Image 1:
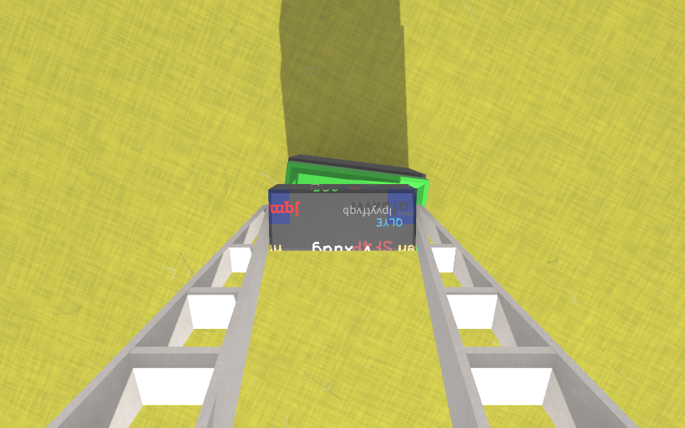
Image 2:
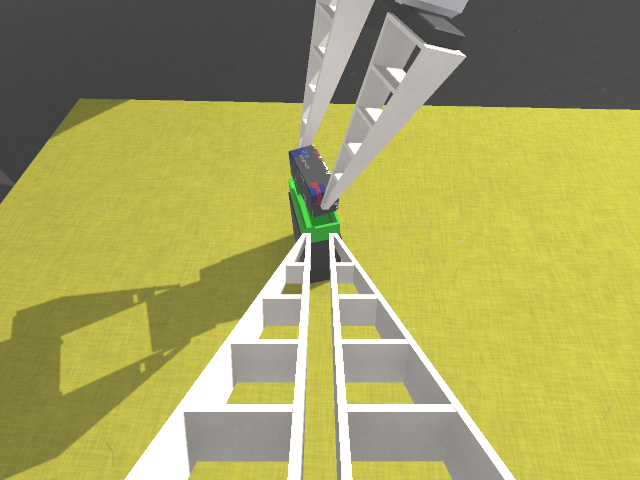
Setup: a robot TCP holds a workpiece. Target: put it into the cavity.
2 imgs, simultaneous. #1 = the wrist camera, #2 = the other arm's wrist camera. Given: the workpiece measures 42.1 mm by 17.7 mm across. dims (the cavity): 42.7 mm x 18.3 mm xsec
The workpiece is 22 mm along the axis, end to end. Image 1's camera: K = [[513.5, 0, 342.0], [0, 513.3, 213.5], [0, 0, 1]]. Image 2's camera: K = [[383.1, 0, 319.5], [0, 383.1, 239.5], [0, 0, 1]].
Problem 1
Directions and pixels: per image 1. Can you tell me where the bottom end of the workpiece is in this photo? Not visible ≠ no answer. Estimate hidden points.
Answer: (342, 210)
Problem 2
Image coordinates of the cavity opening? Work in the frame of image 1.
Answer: (353, 207)
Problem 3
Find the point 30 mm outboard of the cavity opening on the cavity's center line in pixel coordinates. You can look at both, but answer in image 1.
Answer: (356, 219)
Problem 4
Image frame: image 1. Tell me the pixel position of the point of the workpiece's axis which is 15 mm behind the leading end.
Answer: (342, 217)
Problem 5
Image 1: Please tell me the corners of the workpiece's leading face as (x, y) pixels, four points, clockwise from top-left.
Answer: (280, 186), (404, 186), (403, 234), (281, 234)
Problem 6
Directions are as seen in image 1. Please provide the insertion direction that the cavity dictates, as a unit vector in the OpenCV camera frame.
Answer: [0.00, -0.14, 0.99]
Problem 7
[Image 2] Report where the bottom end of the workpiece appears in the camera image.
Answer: (313, 192)
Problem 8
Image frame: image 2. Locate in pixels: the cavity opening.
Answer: (312, 200)
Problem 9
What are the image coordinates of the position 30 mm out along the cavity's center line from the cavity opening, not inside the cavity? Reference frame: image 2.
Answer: (310, 167)
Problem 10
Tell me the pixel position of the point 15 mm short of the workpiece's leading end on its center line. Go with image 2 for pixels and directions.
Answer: (312, 175)
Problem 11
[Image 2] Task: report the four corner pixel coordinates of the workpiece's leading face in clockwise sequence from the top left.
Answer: (292, 175), (314, 169), (336, 210), (313, 217)
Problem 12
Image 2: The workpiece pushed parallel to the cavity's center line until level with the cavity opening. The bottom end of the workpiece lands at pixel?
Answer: (314, 204)
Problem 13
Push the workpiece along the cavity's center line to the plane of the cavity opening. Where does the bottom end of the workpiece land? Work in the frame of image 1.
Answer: (342, 206)
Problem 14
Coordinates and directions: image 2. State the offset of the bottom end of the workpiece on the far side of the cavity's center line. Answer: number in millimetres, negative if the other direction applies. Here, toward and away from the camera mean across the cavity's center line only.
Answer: -4
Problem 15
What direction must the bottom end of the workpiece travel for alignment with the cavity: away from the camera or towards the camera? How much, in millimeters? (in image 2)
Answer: 4 mm away
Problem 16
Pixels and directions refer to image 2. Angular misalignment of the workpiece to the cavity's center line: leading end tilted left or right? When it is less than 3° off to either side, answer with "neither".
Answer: neither
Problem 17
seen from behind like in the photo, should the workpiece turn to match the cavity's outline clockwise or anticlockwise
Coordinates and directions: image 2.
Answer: clockwise
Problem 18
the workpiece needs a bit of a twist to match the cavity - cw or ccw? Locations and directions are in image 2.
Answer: cw
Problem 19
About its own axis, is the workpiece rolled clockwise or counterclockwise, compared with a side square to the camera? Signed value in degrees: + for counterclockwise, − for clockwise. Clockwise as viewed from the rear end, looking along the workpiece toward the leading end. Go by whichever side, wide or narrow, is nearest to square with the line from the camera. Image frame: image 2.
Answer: 18
